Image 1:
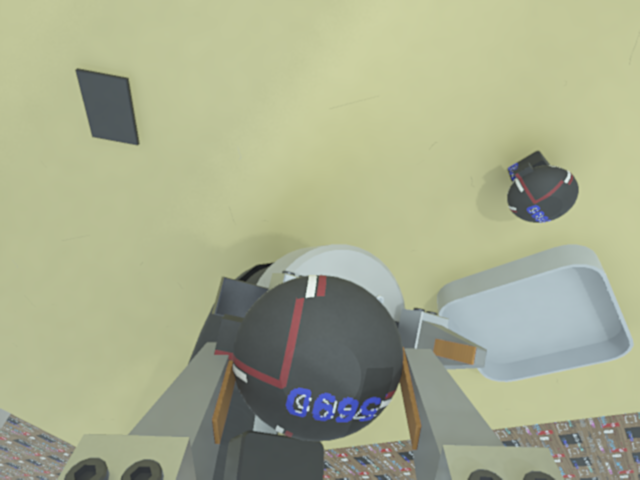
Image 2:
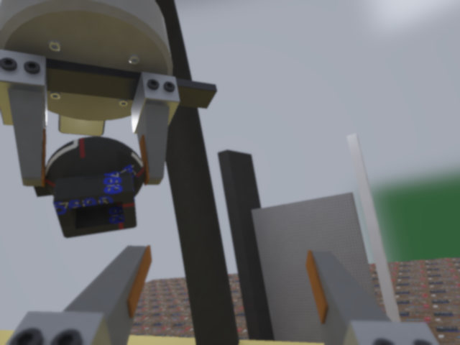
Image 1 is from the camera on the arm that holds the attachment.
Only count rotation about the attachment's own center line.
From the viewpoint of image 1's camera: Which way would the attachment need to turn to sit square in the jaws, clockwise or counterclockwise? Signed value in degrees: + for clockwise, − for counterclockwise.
-11.0
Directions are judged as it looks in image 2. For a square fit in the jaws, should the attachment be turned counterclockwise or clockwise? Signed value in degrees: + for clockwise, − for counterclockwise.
11.0
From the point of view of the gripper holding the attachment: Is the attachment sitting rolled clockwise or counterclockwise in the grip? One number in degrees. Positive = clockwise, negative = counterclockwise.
11.0
